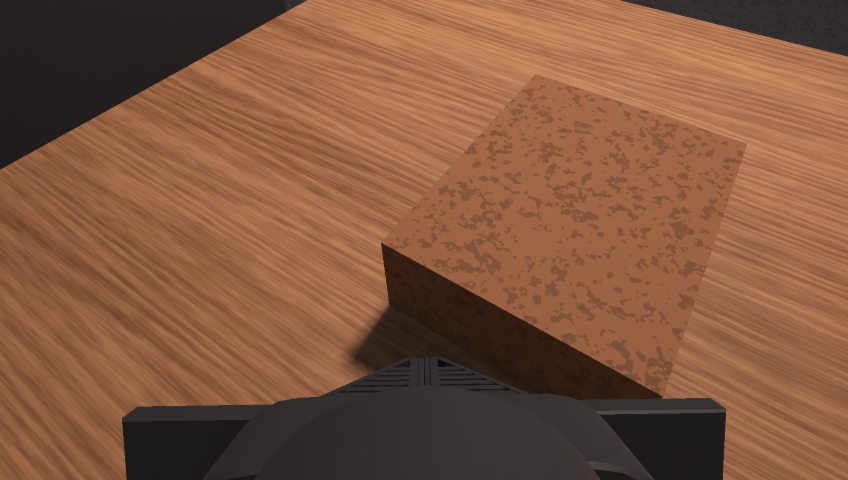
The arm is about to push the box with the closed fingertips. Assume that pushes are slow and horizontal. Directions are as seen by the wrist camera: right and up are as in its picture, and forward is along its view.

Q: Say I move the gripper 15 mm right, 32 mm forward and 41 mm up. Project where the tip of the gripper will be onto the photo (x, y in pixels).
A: (462, 238)

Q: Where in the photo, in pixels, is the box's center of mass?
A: (566, 224)

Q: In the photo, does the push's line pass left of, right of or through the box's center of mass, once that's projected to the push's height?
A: Left of it

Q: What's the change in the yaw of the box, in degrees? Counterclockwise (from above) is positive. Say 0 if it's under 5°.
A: -12

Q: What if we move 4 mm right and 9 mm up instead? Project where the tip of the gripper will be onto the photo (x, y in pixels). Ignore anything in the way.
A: (436, 339)

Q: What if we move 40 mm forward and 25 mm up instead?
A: (424, 276)

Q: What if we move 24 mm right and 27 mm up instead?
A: (499, 281)

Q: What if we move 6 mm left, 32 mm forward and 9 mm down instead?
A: (408, 366)
